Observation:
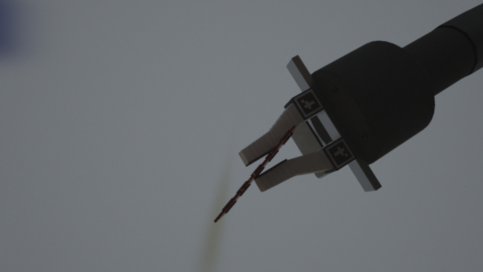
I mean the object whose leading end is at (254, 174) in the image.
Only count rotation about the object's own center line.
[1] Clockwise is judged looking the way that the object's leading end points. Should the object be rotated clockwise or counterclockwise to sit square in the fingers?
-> counterclockwise
